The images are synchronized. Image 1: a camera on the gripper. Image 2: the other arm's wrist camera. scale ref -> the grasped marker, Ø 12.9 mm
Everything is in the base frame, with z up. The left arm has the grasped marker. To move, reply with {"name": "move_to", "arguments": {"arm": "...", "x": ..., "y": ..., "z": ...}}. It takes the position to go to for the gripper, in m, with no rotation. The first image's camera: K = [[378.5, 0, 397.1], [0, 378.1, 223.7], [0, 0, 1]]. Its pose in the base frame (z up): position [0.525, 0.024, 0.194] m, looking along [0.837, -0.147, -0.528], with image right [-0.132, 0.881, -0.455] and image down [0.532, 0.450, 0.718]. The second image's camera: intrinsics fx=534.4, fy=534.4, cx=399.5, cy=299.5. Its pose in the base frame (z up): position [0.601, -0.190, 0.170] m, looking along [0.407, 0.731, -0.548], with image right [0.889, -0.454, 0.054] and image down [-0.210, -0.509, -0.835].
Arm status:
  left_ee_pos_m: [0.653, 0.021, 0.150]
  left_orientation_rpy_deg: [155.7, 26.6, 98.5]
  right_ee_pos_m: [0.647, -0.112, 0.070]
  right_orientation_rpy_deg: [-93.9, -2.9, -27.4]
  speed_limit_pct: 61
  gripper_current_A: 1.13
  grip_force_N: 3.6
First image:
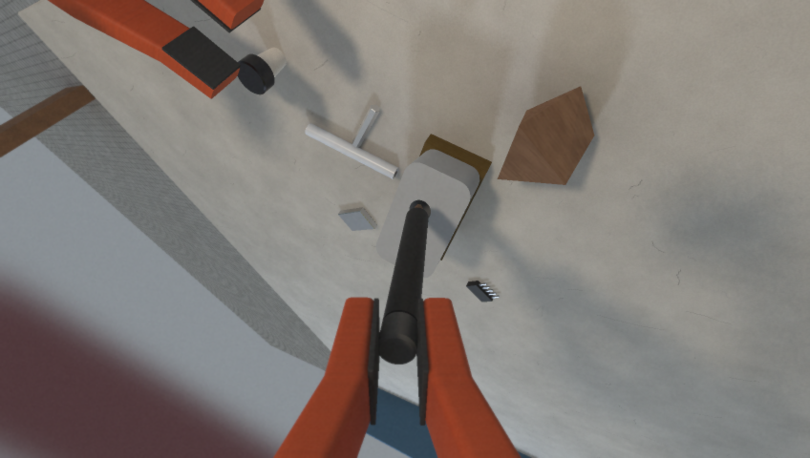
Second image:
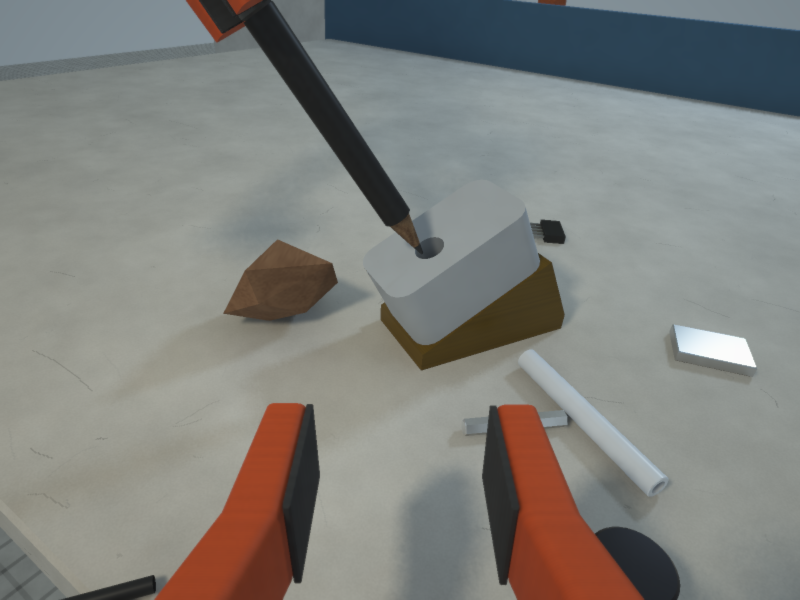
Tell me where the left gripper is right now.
[0.653, 0.021, 0.150]
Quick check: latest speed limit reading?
61%
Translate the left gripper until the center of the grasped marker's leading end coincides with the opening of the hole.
{"name": "move_to", "arguments": {"arm": "left", "x": 0.658, "y": 0.023, "z": 0.151}}
